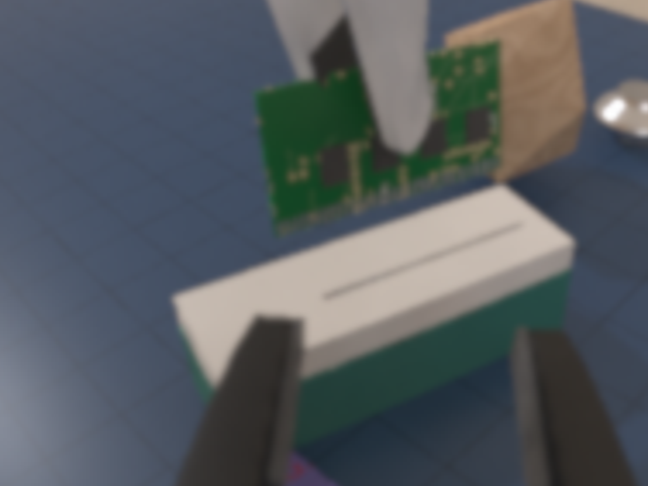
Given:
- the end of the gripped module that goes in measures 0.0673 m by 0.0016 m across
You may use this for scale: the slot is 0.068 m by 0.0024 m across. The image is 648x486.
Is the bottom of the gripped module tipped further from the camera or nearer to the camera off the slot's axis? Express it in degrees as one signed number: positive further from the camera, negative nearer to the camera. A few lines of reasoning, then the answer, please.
Bottom at (395, 200)
10 mm back along its center line: (392, 164)
If it were straight, that would be at (394, 166)
The difference has a component of 2.3 px further from the camera
At about 2.02 px/mm, that's 2.3 / 2.02 = 1.1 mm
Its back end leans asin(1.1 / 10) = 6° that way, so its bottom points nearer to the camera
So: -6
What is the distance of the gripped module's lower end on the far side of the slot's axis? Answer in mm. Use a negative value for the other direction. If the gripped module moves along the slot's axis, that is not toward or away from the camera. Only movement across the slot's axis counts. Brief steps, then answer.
Bottom at (395, 200), slot at (430, 258)
Gap along the axis ≈ 24.3 mm
Pushed straight in, it lands at (396, 273)
Its miss has a component of 15.2 px nearer to the camera
Scale that way ≈ 2.19 px/mm
Offset = 15.2 / 2.19 = 6.9 mm
So: -6.9
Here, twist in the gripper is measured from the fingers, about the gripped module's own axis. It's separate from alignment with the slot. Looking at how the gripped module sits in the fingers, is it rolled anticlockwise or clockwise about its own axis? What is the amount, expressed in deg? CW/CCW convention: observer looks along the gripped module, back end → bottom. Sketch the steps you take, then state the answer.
Across its bottom, its midline runs from (280, 235) to (496, 168)
Square in the fingers, that would run from (324, 258) to (450, 154)
So it's rolled about 30° clockwise
So: 30 degrees clockwise
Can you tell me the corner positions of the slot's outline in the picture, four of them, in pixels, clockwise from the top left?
(323, 294), (521, 221), (525, 225), (327, 299)
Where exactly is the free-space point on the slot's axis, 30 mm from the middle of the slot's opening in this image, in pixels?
(432, 167)
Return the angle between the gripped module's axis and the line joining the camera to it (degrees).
63
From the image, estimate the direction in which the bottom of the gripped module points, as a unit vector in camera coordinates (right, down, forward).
[0.04, 0.88, 0.47]
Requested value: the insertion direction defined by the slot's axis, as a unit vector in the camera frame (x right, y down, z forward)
[-0.01, 0.82, 0.57]
